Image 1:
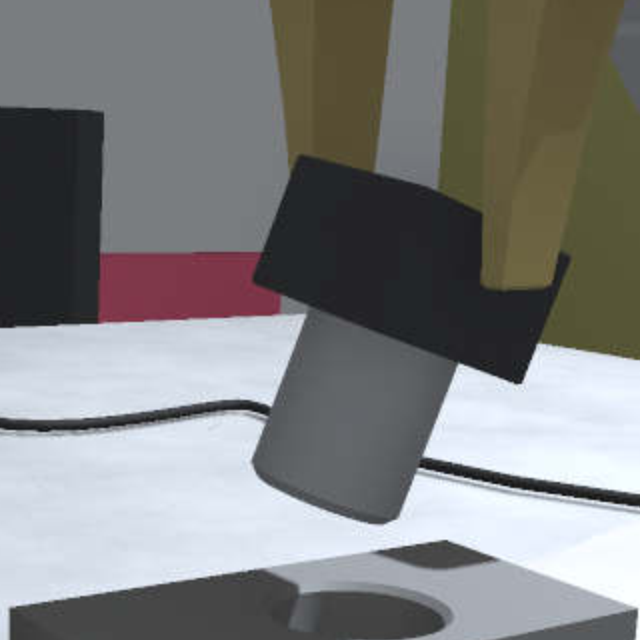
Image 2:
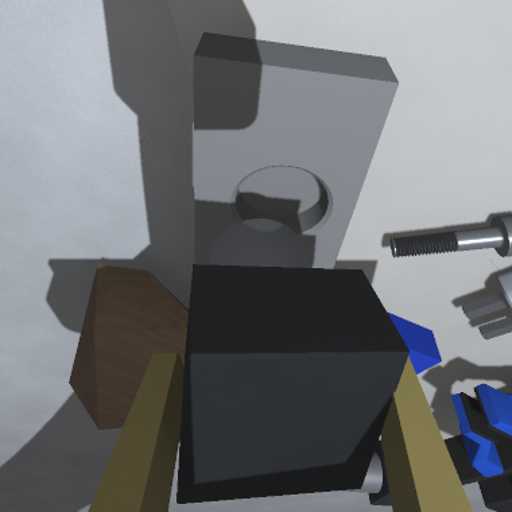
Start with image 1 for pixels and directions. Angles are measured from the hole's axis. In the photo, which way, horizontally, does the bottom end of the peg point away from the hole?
Left
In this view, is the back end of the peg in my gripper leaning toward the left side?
No
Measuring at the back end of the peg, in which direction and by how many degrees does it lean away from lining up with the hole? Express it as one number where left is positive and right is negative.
-17°
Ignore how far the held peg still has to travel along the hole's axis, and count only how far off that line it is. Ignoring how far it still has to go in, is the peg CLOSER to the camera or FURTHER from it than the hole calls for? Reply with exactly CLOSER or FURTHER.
FURTHER
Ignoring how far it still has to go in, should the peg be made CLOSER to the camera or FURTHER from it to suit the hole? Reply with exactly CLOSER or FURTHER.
CLOSER
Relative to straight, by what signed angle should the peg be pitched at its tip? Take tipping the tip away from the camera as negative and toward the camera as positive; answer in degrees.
-6°
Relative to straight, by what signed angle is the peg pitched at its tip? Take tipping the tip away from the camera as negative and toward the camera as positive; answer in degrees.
+6°
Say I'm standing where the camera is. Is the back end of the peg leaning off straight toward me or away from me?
Away
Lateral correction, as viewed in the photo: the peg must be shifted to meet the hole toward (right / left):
Right
